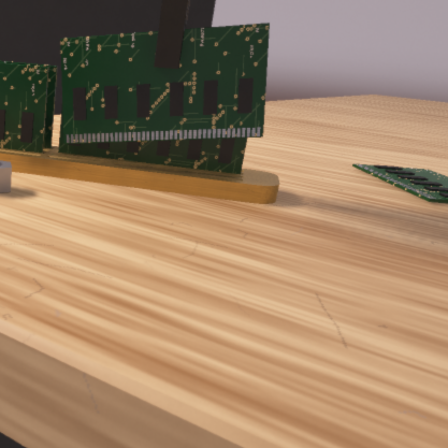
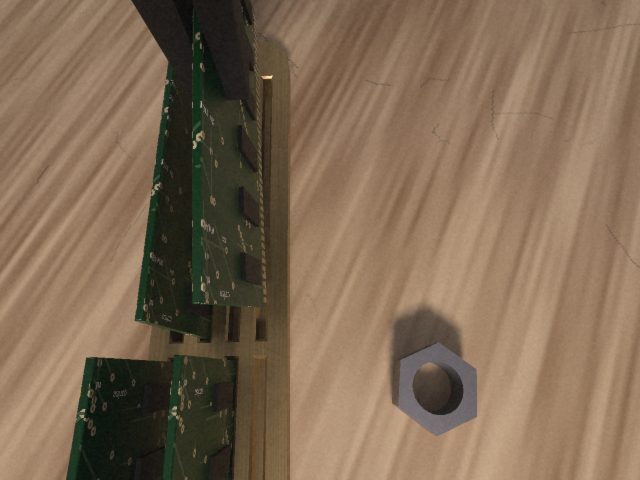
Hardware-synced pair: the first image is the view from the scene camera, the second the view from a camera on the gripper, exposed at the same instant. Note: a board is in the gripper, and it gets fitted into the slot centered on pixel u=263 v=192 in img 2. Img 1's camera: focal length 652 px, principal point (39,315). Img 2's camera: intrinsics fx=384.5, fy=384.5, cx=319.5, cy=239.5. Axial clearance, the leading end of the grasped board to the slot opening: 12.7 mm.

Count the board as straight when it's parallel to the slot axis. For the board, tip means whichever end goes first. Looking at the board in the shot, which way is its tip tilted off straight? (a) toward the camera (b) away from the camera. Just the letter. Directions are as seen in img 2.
b
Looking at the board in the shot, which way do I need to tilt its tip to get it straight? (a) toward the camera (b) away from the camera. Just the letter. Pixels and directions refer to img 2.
a
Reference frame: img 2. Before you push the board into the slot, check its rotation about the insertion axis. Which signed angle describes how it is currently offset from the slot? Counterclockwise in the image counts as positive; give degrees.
+2°
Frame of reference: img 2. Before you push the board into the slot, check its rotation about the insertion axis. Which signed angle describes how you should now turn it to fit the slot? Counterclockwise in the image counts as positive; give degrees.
-2°
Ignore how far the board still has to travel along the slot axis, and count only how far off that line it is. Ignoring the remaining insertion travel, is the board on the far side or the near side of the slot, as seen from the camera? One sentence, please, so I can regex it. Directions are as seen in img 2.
It is on the far side.
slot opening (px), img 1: (141,167)
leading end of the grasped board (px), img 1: (159,140)
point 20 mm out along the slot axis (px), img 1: (147,121)
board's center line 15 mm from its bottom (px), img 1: (160,104)
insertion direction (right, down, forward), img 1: [-0.07, 0.91, 0.40]
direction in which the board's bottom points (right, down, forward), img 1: [0.05, 0.95, 0.31]
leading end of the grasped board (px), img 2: (258,151)
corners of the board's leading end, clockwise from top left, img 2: (251,24), (256,24), (266,299), (260,299)
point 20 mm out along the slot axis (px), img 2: (251,158)
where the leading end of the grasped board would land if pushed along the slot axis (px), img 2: (265,173)
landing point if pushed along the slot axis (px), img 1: (155,169)
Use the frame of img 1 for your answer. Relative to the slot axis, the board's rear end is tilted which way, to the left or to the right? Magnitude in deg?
8° left
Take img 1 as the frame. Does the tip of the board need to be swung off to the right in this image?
No.
